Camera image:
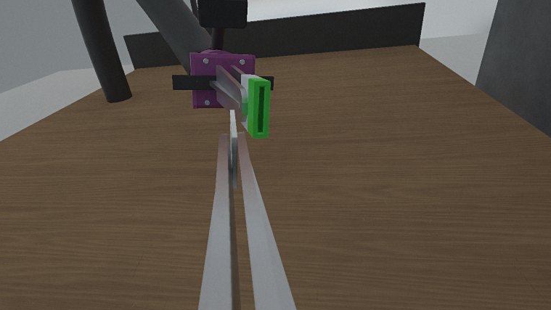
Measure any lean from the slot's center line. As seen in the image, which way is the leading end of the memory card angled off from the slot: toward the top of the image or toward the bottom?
top
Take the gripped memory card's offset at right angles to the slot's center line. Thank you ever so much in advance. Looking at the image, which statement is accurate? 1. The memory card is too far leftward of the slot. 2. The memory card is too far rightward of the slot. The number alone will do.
1
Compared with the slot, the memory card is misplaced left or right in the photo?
Left
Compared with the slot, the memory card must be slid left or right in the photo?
Right
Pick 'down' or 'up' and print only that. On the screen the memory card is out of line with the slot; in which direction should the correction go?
up
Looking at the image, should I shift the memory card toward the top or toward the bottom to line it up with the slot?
Shift it toward the top of the image.
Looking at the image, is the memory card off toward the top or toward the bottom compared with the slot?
It's off toward the bottom of the image.
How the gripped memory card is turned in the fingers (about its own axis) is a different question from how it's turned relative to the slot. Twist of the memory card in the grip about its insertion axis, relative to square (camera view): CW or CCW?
CW
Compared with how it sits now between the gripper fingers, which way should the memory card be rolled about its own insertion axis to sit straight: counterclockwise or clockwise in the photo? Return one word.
counterclockwise
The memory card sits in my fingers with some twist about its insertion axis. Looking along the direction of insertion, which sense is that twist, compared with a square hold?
Clockwise
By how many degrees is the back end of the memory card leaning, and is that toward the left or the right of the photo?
8°, toward the left.
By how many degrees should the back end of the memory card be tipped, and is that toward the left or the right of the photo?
8°, toward the right.
